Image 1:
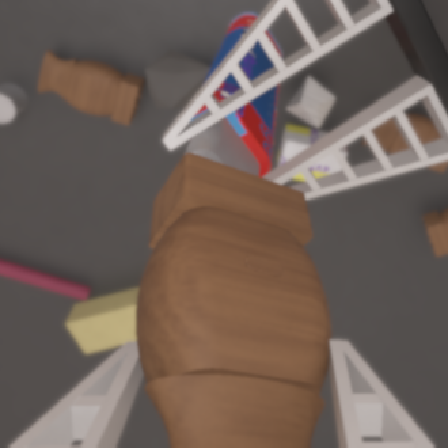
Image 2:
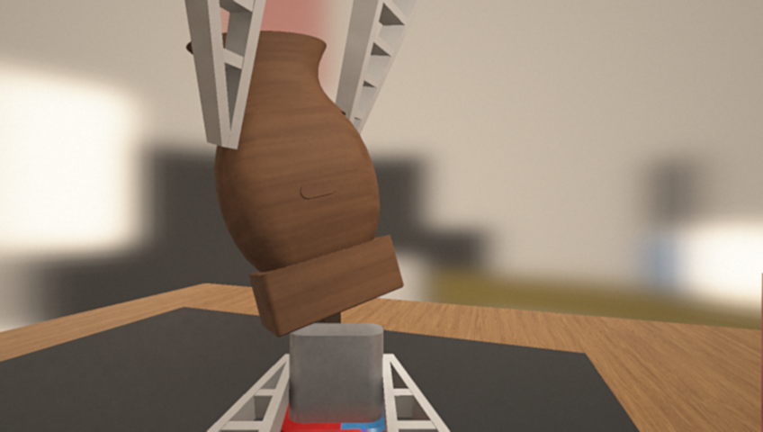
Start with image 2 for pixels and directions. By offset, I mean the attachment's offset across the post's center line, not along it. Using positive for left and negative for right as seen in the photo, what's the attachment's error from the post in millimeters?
+1 mm
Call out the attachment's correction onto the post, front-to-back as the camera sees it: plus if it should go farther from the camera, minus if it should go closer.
+4 mm
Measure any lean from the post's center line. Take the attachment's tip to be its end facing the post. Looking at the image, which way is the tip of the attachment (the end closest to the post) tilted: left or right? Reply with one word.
right
